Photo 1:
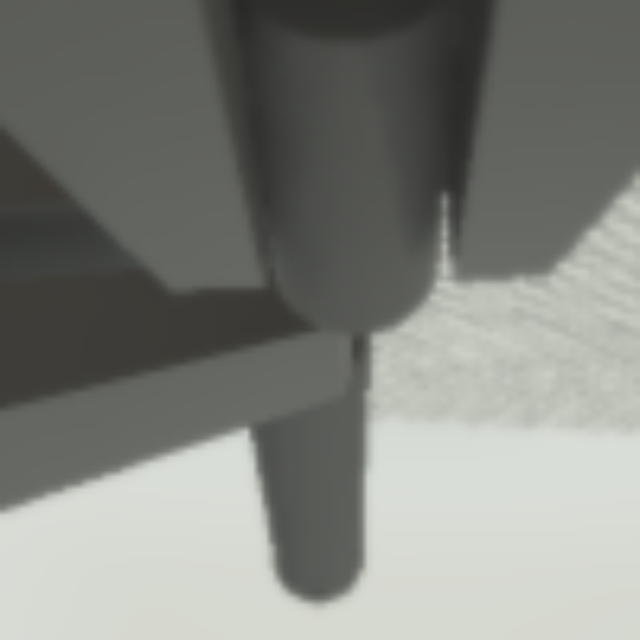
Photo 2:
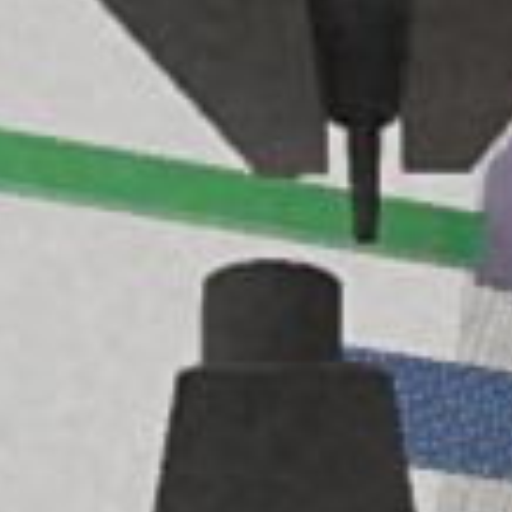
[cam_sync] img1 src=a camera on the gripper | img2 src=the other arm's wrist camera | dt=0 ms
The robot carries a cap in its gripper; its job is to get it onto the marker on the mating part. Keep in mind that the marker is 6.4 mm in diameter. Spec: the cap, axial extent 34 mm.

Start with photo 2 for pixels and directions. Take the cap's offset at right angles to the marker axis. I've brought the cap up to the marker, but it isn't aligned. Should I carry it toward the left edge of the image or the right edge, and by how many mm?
The right edge, 7.3 mm
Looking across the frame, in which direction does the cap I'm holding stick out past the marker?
To the left.
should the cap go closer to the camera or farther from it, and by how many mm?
closer to the camera, 3.9 mm
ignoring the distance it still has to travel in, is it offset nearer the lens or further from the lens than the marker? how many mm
further from the lens, 3.9 mm
